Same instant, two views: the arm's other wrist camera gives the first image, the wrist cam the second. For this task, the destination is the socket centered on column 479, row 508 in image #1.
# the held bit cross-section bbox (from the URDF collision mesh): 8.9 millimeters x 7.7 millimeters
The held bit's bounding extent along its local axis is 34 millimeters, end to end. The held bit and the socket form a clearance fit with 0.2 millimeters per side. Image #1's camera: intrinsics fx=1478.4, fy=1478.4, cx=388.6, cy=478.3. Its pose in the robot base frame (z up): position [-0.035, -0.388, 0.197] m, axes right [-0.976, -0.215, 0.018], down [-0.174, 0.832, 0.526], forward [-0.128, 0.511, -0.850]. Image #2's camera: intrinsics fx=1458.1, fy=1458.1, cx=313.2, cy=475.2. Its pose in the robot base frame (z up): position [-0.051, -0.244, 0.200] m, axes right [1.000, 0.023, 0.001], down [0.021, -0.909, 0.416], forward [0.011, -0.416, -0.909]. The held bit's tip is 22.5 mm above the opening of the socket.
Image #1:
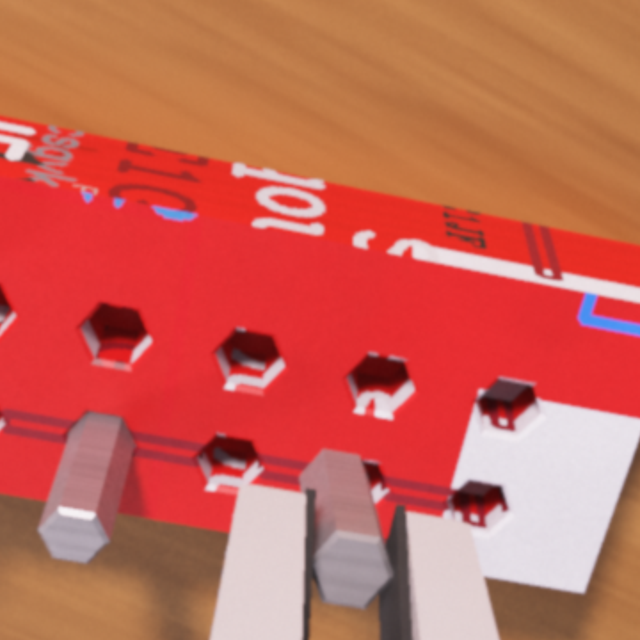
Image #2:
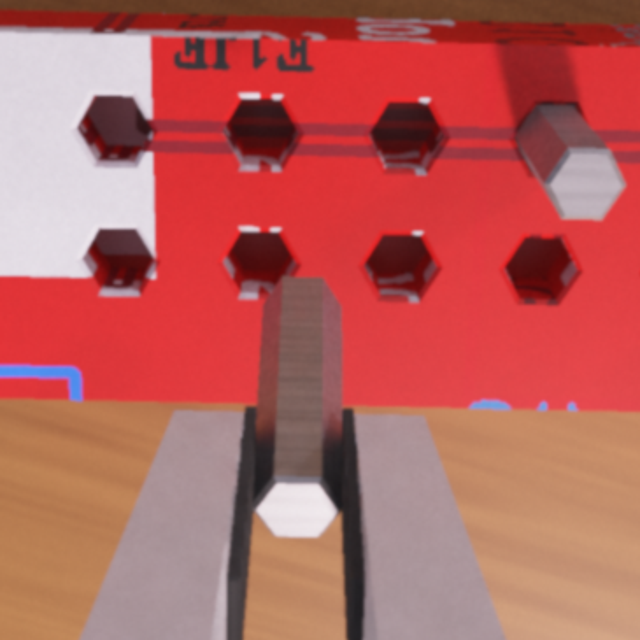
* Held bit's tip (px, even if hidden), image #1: (335, 480)
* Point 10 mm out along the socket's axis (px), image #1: (484, 548)
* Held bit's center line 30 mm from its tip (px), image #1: (349, 558)
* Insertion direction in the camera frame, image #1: [-0.02, -0.53, 0.85]
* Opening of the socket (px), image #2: (113, 129)
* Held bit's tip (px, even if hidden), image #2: (302, 303)
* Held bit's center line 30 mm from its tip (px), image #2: (297, 481)
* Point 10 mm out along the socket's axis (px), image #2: (103, 147)
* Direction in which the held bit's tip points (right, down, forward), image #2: [0.01, -0.66, 0.75]
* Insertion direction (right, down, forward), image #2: [0.00, -0.42, 0.91]
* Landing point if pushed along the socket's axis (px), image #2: (303, 247)
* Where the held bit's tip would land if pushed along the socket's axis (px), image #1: (337, 392)
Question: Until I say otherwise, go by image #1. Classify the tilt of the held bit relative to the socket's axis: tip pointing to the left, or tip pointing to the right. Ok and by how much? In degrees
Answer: Left, 5 deg
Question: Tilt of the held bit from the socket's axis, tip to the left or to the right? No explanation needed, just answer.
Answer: Left
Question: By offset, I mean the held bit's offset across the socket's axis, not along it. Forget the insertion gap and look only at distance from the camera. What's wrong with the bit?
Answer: Too close to the camera.
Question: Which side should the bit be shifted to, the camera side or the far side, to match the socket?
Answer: The far side, 20.0 mm.
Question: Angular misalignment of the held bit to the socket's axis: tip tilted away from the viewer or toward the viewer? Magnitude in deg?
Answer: Away, 16 deg
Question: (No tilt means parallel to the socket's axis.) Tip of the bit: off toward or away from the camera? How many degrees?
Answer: Away, 16°
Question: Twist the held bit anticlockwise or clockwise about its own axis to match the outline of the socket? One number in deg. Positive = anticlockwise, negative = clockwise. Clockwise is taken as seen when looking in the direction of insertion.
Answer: 0
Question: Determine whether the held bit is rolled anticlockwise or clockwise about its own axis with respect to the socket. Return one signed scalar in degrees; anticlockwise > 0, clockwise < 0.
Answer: 0
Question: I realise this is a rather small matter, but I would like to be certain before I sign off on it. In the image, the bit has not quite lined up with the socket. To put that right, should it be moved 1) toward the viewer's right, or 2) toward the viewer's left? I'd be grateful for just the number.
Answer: 1
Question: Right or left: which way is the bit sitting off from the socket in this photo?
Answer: left
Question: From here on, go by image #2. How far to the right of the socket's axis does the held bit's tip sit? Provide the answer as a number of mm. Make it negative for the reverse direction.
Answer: +23.0
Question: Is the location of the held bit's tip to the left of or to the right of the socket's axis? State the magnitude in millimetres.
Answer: Right, 23.0 mm
